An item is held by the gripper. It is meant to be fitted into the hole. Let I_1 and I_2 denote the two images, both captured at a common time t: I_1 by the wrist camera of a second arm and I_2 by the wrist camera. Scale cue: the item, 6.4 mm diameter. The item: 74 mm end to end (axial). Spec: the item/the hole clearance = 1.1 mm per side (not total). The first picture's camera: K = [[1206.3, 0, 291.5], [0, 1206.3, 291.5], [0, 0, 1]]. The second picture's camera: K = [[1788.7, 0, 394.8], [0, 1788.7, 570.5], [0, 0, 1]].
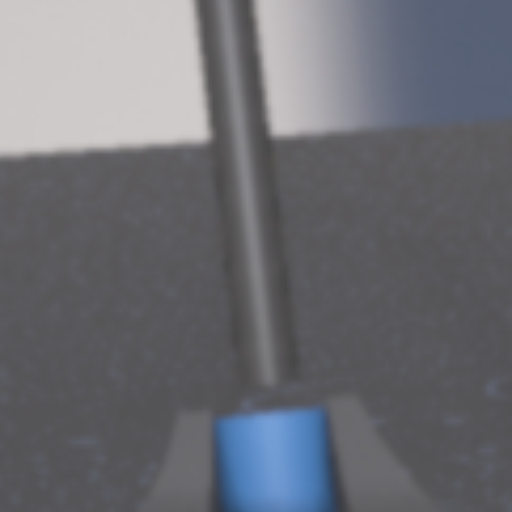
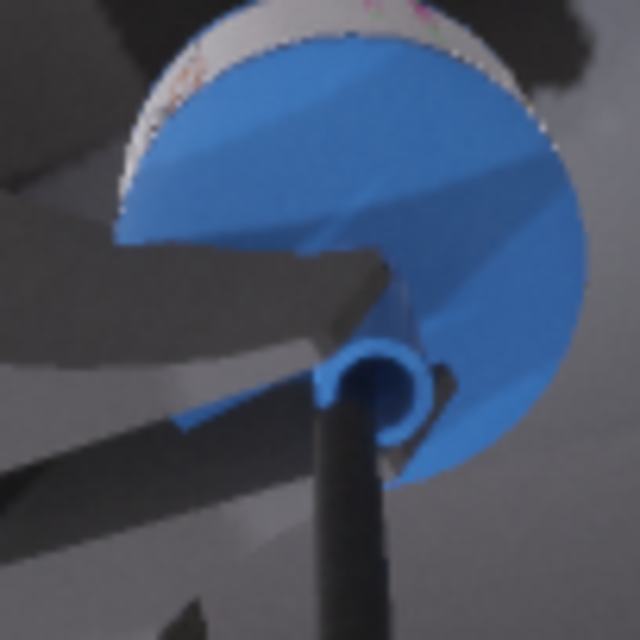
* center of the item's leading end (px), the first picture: (269, 384)
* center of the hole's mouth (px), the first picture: (269, 414)
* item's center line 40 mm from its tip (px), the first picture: (224, 3)
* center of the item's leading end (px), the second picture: (345, 427)
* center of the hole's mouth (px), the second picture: (375, 393)
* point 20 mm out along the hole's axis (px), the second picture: (392, 479)
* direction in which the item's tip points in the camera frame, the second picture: [-0.04, -0.49, 0.87]
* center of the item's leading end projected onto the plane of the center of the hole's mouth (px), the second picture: (343, 415)
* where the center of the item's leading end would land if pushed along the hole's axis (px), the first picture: (272, 413)
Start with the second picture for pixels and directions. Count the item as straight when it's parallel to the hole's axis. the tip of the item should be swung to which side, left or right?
left
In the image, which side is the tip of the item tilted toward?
Right
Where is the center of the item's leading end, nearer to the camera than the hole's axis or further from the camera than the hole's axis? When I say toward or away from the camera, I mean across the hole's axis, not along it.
further
